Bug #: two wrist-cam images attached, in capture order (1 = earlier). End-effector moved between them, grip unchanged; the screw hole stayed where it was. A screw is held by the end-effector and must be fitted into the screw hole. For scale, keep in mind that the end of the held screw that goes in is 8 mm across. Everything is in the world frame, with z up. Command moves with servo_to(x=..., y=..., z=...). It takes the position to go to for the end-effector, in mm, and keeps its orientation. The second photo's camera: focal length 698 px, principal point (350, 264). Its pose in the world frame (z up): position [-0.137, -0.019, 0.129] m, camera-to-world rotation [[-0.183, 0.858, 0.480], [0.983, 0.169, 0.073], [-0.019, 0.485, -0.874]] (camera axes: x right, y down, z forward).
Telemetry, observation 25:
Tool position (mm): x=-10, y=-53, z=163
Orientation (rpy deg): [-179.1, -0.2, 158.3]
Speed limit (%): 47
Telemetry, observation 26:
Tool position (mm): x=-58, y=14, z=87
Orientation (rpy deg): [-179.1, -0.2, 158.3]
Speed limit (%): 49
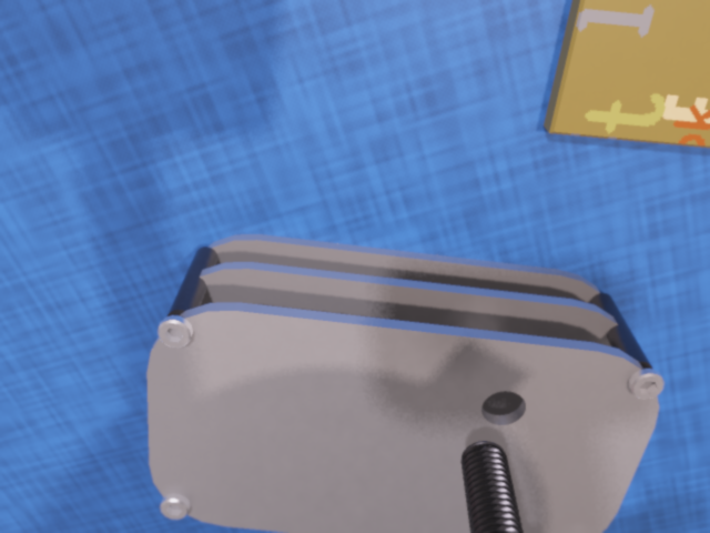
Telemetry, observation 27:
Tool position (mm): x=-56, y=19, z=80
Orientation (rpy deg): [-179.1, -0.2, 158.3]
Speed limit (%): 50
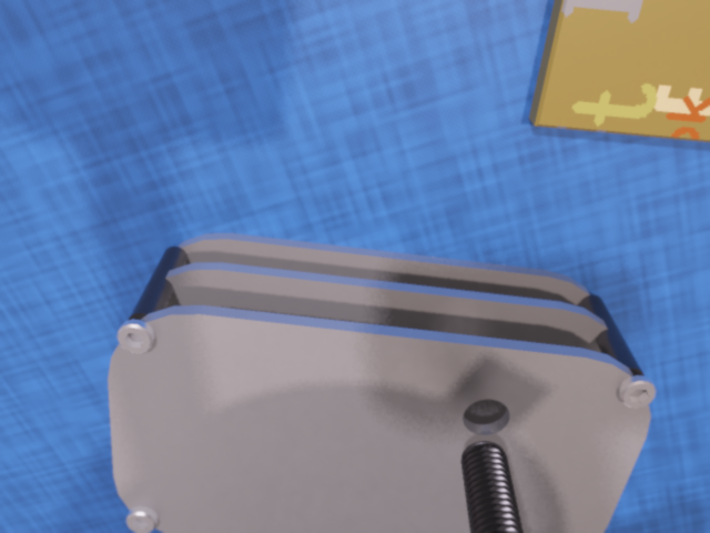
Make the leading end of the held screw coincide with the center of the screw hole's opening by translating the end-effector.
servo_to(x=-57, y=21, z=71)
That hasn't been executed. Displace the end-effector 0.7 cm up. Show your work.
Now at x=-56, y=19, z=80
Move by x=0, y=0, z=7
x: -56 + 0 = -56
y: 19 + 0 = 19
z: 80 + 7 = 87
Answer: servo_to(x=-56, y=19, z=87)
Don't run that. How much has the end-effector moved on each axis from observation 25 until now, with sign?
x=-46, y=72, z=-83
